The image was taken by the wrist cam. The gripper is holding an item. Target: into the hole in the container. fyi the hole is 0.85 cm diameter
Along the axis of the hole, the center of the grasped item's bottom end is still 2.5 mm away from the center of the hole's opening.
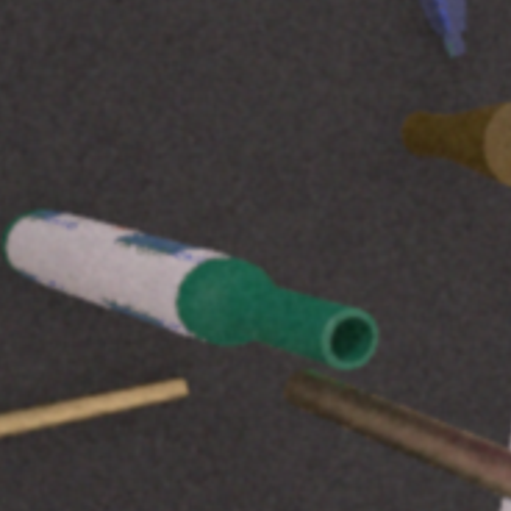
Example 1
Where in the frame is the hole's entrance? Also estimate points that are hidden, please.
[351, 339]

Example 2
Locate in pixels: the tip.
[301, 387]

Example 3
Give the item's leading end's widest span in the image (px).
41

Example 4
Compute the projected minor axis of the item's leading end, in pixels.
33

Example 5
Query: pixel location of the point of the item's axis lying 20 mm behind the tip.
[378, 419]

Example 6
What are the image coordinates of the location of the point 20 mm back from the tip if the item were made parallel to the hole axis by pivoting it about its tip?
[372, 413]

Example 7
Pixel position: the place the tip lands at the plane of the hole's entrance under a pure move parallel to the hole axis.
[293, 384]

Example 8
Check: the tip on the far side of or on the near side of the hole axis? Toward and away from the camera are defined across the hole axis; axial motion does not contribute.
near side

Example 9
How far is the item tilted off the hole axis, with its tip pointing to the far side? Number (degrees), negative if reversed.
-4

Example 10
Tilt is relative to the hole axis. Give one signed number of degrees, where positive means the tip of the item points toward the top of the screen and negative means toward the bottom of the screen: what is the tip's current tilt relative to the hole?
2

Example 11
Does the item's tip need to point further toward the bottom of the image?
Yes

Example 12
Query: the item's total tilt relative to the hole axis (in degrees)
4
